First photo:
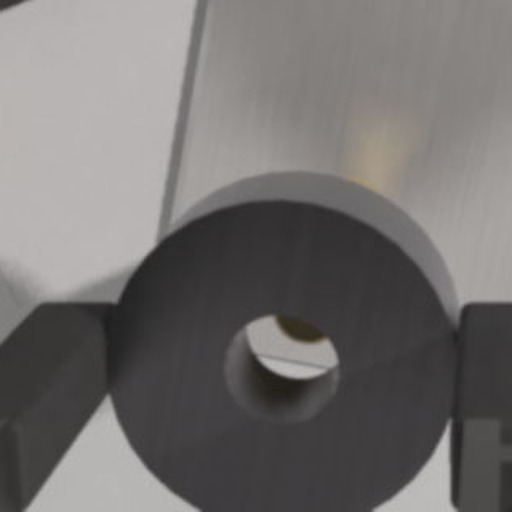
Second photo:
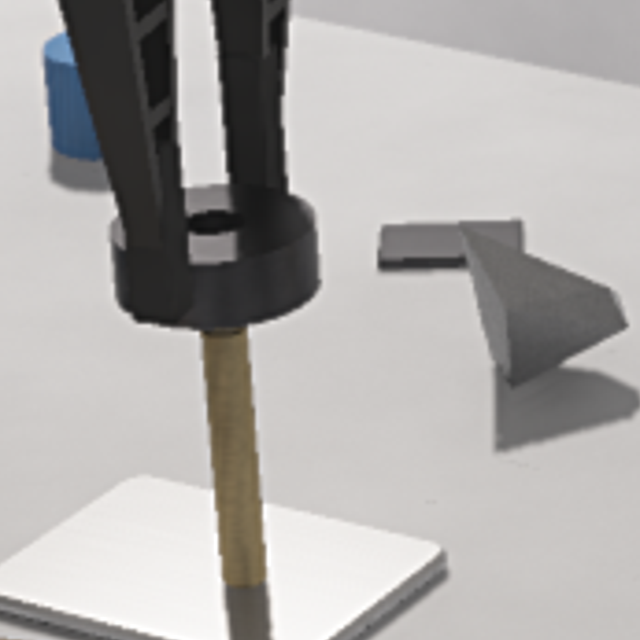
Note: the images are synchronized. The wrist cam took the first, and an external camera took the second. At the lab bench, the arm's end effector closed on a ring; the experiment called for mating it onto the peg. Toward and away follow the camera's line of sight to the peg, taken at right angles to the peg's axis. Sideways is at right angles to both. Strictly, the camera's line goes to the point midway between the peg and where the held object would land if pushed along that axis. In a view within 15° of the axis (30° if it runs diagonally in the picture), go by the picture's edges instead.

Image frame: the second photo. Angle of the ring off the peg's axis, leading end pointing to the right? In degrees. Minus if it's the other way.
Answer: 0.0

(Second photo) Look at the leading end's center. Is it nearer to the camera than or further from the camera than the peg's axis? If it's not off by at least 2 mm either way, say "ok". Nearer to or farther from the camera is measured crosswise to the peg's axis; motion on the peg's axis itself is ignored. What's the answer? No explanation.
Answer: ok
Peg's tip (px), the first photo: [307, 312]
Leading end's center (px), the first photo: [299, 328]
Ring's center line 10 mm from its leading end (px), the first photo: [282, 367]
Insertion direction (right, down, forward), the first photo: [0.00, -0.20, 0.98]
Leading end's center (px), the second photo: [217, 289]
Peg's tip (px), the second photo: [223, 325]
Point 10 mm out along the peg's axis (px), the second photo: [218, 262]
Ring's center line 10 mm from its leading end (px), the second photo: [212, 226]
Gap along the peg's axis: 6 mm
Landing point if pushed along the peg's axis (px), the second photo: [220, 324]
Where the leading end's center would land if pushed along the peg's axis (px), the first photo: [307, 308]
